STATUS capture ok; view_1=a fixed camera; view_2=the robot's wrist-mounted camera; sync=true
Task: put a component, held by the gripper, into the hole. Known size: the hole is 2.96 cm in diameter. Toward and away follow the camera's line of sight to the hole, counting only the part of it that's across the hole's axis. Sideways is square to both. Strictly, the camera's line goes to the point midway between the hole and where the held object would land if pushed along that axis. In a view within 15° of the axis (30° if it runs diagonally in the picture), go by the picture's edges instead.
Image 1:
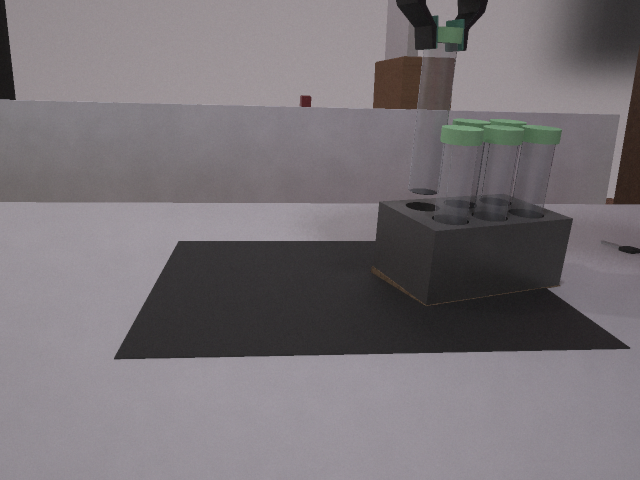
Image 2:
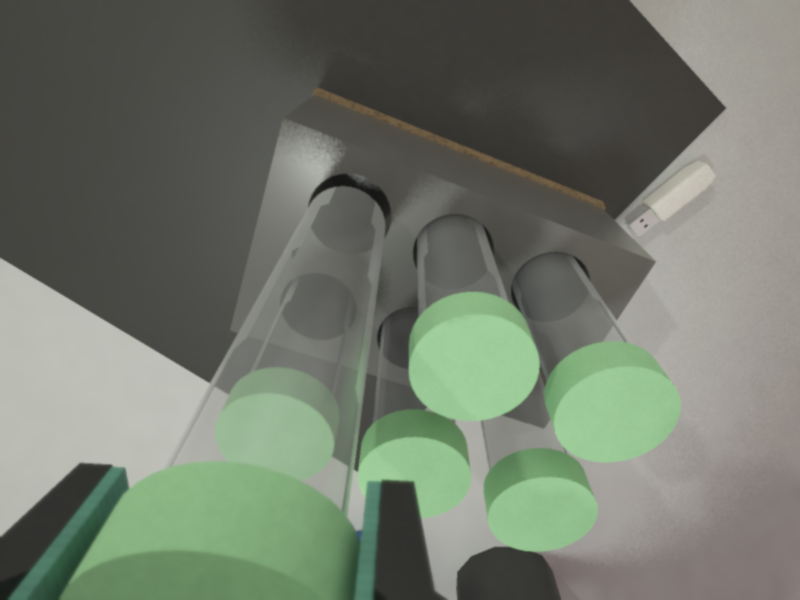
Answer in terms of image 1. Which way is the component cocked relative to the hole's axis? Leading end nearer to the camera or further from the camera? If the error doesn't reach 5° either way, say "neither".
neither
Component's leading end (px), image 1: (423, 191)
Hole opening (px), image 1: (422, 206)
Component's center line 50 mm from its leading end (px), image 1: (430, 133)
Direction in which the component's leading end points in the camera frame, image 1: [-0.06, 0.95, 0.32]
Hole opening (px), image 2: (349, 215)
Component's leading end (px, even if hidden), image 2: (345, 225)
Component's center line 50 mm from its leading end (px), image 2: (322, 294)
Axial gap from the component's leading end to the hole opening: 1.31 cm
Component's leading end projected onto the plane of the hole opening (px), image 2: (349, 212)
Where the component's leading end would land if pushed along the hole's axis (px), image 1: (421, 206)
